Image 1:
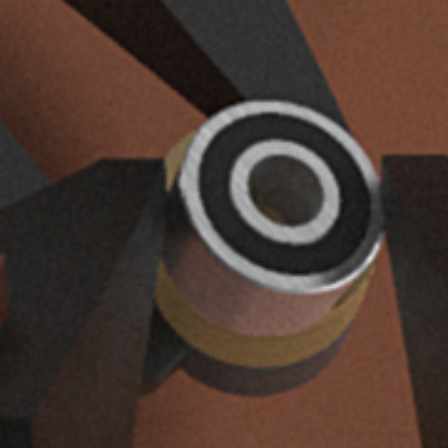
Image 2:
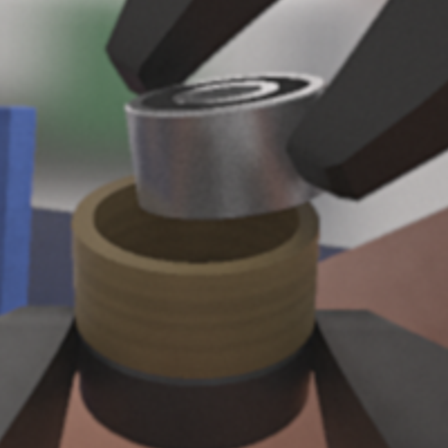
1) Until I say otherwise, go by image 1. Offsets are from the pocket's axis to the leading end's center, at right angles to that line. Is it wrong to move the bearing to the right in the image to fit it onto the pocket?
No
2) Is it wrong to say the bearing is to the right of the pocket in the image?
Yes
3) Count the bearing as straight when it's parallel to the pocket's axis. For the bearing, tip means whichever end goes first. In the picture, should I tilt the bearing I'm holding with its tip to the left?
No
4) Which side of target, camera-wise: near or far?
Near.
